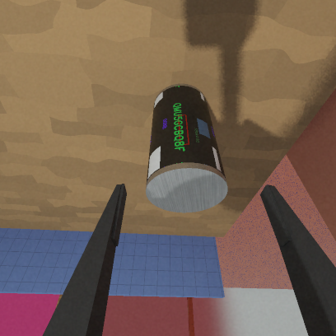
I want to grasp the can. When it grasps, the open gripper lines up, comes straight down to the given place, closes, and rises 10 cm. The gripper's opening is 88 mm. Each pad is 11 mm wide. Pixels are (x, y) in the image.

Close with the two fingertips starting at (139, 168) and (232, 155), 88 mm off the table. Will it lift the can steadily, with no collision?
Yes
